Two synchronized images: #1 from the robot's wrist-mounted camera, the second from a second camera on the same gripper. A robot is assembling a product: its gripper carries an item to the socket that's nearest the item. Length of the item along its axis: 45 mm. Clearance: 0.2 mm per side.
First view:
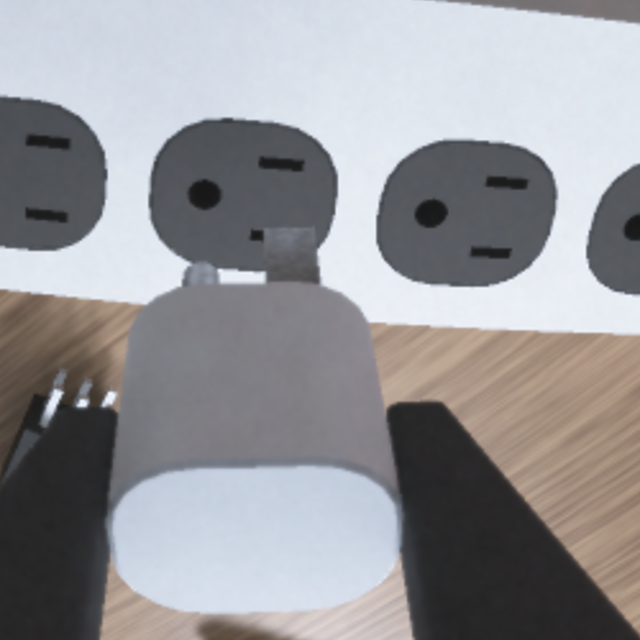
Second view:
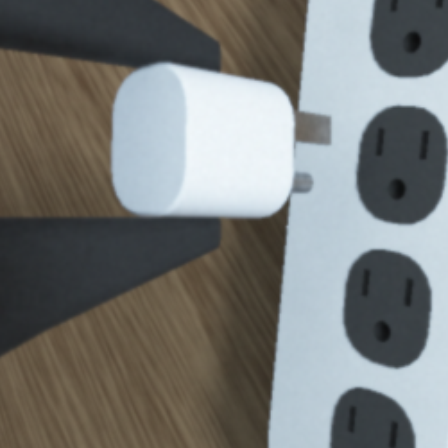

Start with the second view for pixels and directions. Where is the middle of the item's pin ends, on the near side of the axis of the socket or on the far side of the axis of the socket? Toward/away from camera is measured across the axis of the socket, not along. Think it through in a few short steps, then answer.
The second view: tip at [306, 156], socket at [399, 164]
The first view: tip at [248, 274], socket at [243, 198]
Let g be the gap along the axis, d the offset away from the second view's camera, and s the offset downward in the second view
s ≈ -0.2 mm
In the second view it looks 20.1 mm out along the axis: 0.57 g + 0.82 d = 20.1
In the first view it looks 9.7 mm out along the axis: 0.48 g - 0.87 d - 0.08 s = 9.7
Solving: g = 28.6 mm, d = 4.6 mm
Final answer: far side
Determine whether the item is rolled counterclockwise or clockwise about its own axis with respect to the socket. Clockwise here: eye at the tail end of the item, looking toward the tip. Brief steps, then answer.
Across its tip, its midline runs from [306, 193] to [306, 119]
Matched to the socket, that would run from [302, 193] to [310, 119]
So it's rolled about 7° counterclockwise
Final answer: counterclockwise
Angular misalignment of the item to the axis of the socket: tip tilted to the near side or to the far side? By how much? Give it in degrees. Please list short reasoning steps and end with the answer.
If it were straight, the item would be seen about 42° from end-on
It's seen about 40° from end-on
Its tail end leans 42 - 40 = 2° to the near side, so its tip points to the far side
Final answer: far side, 2 deg
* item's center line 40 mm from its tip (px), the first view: [254, 507]
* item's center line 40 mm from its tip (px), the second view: [168, 142]
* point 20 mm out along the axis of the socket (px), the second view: [347, 160]
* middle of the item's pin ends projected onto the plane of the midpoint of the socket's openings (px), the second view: [383, 162]
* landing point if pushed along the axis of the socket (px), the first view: [247, 171]
